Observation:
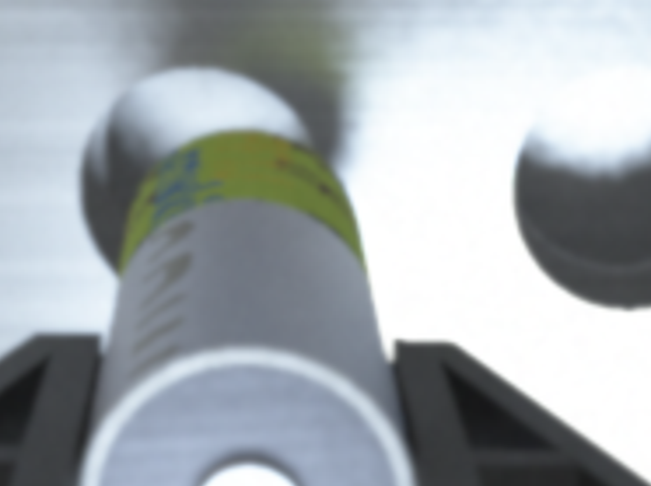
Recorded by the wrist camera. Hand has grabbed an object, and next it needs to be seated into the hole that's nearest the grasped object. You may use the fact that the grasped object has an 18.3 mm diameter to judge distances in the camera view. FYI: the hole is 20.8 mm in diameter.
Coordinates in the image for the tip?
(246, 245)
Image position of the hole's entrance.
(202, 195)
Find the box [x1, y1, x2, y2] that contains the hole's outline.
[78, 70, 325, 316]
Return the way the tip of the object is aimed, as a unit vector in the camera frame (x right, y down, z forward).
[-0.13, -0.43, 0.90]
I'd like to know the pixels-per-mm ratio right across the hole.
11.9
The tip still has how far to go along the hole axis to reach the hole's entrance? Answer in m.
Hard to tell when looking along the axis: about 0.007 to 0.030 m. A look from the side would help.
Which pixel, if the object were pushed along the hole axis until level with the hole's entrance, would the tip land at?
(262, 201)
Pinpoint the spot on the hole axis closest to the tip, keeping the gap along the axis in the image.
(181, 240)
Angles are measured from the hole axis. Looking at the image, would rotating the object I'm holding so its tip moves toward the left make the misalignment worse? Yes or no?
Yes
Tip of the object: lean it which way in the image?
Right
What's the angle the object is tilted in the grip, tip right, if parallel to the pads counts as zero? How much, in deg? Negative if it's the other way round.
0.0
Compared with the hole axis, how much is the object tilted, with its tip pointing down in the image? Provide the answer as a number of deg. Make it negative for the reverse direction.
-0.1
